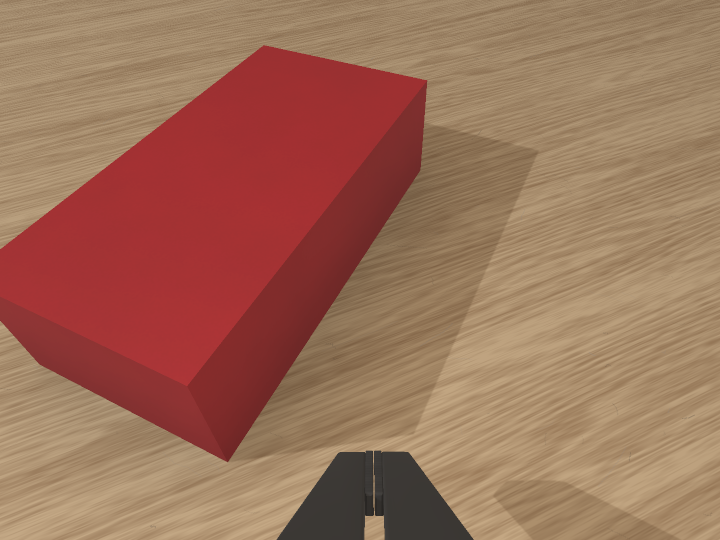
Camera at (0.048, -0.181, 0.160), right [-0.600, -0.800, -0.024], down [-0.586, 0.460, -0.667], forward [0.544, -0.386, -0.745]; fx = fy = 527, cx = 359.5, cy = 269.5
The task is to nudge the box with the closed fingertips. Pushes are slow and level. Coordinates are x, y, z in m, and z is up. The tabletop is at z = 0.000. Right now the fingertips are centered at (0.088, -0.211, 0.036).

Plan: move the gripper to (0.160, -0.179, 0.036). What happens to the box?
It slides, and turns clockwise by about 20° (seen from above).

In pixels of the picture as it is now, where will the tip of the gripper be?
(133, 333)

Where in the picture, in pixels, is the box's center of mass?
(249, 210)

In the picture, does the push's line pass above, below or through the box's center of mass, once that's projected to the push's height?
Below it

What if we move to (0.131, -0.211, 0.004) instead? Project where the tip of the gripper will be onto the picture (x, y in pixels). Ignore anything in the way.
(294, 397)

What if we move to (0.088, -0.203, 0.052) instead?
(344, 449)

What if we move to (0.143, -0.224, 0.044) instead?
(294, 276)

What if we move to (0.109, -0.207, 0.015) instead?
(319, 441)

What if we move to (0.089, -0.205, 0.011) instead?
(355, 509)
